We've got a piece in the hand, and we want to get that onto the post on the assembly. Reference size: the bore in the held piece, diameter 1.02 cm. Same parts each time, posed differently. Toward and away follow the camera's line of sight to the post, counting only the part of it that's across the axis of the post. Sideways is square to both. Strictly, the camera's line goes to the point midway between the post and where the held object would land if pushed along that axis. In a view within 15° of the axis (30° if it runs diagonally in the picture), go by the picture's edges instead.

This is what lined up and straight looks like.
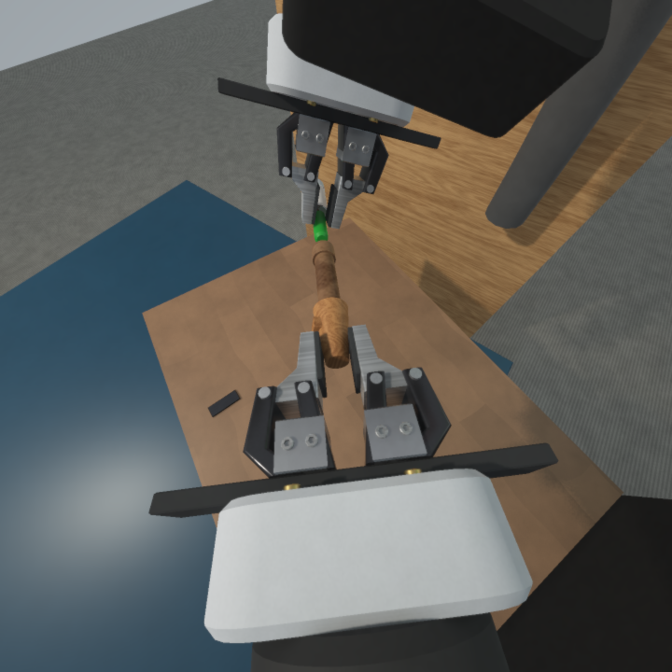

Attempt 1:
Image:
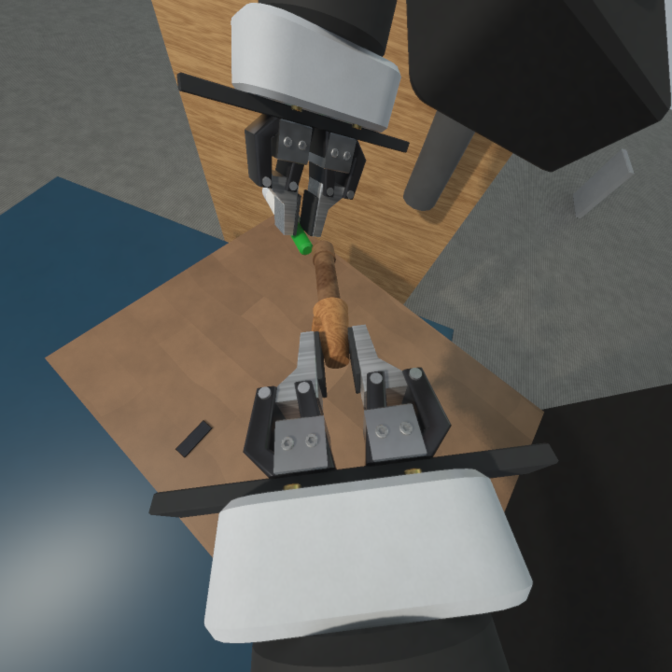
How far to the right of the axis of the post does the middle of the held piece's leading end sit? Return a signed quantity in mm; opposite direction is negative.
+9

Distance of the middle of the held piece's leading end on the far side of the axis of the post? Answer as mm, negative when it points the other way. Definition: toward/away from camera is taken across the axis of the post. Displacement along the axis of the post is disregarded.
+5

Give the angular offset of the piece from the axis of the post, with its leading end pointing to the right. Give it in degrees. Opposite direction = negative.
+15.0

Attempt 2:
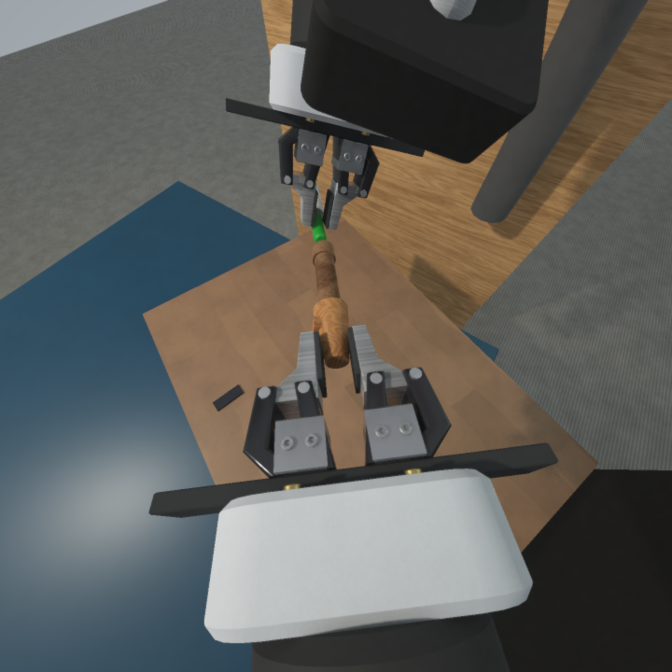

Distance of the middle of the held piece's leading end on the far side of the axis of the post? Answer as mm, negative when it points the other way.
-11

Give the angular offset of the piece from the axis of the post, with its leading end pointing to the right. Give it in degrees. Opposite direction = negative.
+2.3

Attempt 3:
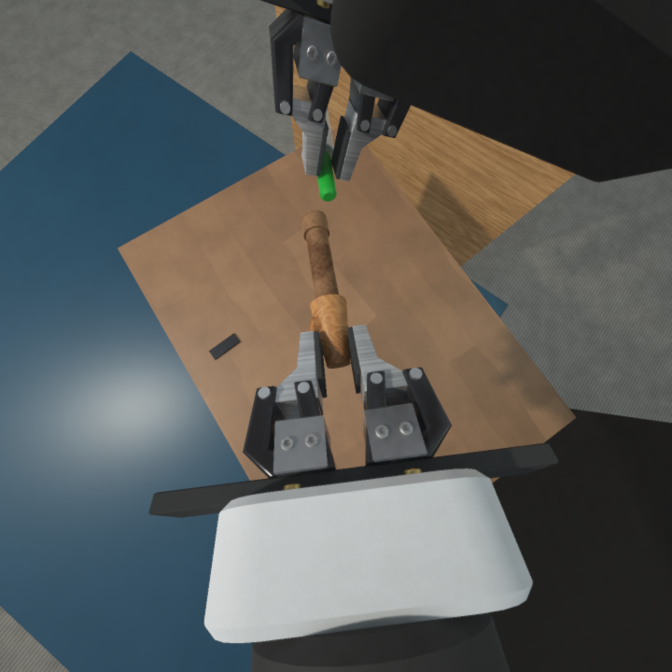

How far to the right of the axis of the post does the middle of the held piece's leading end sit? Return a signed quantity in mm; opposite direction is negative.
-10

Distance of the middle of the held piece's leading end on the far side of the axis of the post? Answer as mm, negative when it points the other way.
+4

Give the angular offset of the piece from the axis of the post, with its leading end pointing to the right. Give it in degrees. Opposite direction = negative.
-2.1
